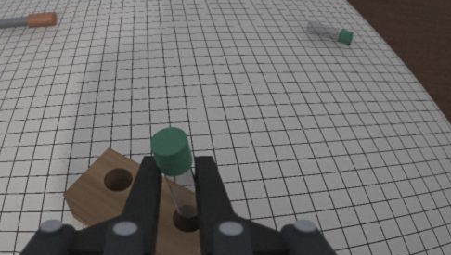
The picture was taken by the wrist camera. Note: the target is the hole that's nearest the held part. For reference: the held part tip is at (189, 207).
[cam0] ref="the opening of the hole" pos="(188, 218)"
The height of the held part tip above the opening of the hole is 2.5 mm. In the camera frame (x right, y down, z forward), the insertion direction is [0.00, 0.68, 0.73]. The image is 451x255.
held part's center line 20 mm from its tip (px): (179, 174)
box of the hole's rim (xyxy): [172, 205, 204, 232]
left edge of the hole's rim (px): (172, 217)
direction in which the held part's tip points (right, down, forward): [0.19, 0.67, 0.72]
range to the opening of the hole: 12.6 cm
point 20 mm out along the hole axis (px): (190, 186)
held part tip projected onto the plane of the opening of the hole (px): (189, 211)
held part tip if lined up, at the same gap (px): (188, 214)
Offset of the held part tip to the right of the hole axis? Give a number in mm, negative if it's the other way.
0.2
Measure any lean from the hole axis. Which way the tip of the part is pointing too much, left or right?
It points too much to the right.
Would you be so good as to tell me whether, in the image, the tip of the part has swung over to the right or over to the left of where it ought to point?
It has swung 10.8° over to the right.
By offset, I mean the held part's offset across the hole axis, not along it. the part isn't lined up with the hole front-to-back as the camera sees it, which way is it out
back, away from the camera
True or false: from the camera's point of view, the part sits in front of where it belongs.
False
